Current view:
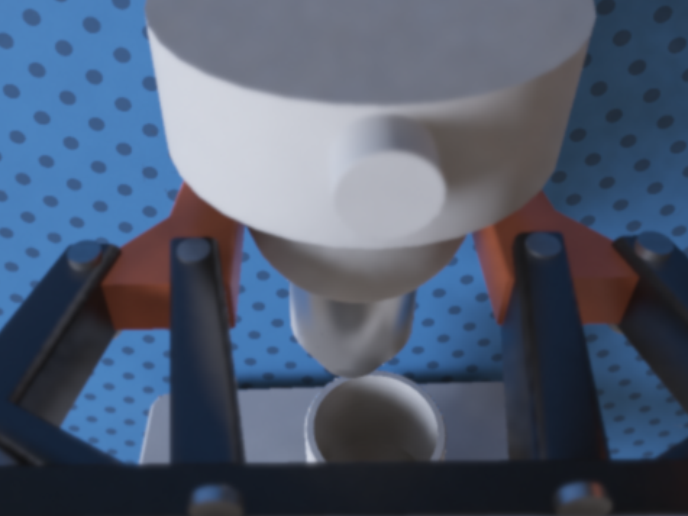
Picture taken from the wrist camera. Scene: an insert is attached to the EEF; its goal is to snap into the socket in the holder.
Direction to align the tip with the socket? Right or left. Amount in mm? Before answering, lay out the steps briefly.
Tip at (350, 350), socket at (374, 426)
Gap along the axis ≈ 19.5 mm
Pushed straight in, it lands at (351, 407)
Its miss has a component of 23.7 px left
Scale that way ≈ 4.61 px/mm
Offset = 23.7 / 4.61 = 5.1 mm
Final answer: Right, 5.1 mm
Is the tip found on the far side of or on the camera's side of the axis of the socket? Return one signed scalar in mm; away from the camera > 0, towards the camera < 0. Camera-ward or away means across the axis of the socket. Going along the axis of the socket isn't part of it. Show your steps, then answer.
Tip at (350, 350), socket at (374, 426)
Gap along the axis ≈ 19.5 mm
Pushed straight in, it lands at (351, 407)
Its miss has a component of 18.3 px away from the camera
Scale that way ≈ 4.03 px/mm
Offset = 18.3 / 4.03 = 4.5 mm
Final answer: 4.5
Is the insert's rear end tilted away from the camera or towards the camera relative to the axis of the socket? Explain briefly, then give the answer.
If it were straight, the insert would be seen about 39° from end-on
It's seen about 37° from end-on
Its rear end leans 39 - 37 = 2° towards the camera, so its tip points away from the camera
Final answer: Towards
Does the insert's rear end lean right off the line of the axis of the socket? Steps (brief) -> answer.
Tip at (350, 350)
50 mm back along its center line: (358, 153)
If it were straight, that would be at (346, 147)
The difference has a component of 11.3 px right
At about 6.3 px/mm, that's 11.3 / 6.3 = 1.8 mm
Its rear end leans asin(1.8 / 50) = 2° that way, so its tip points left
Final answer: Yes
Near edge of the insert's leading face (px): (349, 378)
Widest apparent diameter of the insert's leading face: 66 px
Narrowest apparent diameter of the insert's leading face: 53 px
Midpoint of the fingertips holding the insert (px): (354, 174)
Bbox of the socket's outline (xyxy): [313, 375, 437, 485]
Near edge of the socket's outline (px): (375, 485)
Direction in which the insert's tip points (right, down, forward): [0.02, 0.78, 0.63]
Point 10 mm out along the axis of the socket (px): (375, 398)
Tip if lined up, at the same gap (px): (376, 369)
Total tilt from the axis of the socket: 3°
